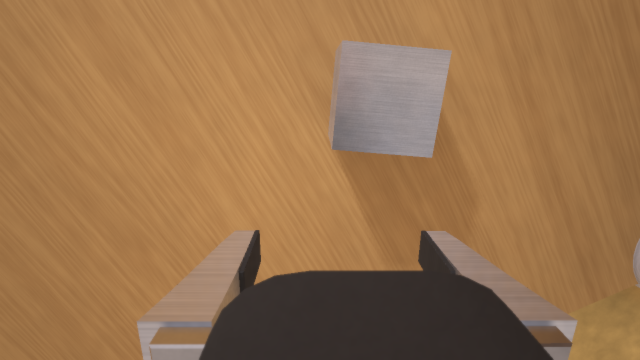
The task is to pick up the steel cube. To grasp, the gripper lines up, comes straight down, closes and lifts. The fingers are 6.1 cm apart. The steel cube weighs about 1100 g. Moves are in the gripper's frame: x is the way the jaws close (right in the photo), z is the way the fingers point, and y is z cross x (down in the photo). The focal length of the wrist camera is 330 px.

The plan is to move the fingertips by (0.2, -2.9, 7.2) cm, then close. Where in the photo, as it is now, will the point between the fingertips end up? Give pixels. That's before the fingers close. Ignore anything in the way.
(336, 138)

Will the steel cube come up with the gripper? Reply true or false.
false
